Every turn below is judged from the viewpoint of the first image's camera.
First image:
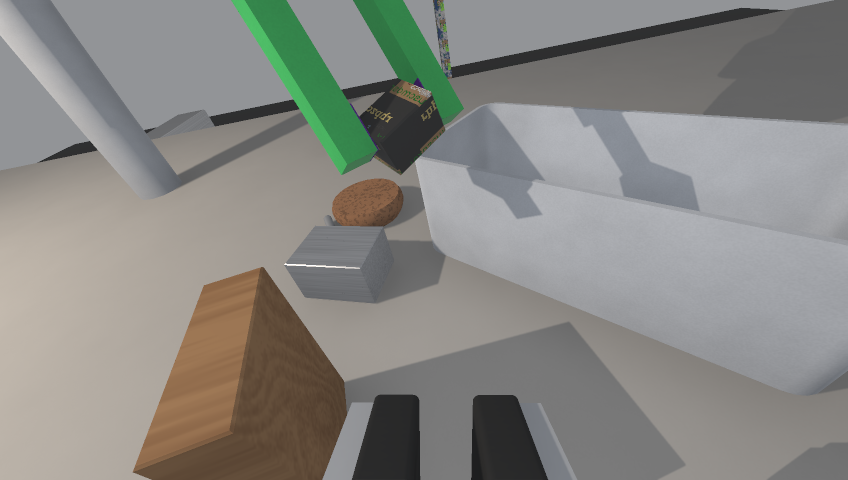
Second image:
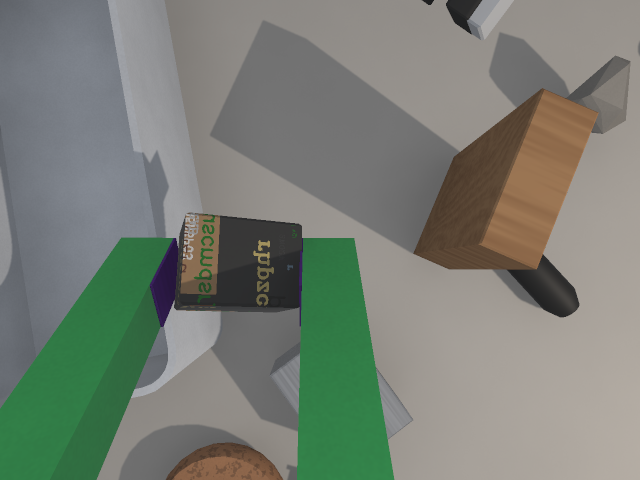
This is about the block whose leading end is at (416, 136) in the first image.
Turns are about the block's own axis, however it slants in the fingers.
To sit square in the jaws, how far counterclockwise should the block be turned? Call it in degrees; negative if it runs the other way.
-20.9

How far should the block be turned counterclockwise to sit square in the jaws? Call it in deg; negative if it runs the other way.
-20.9
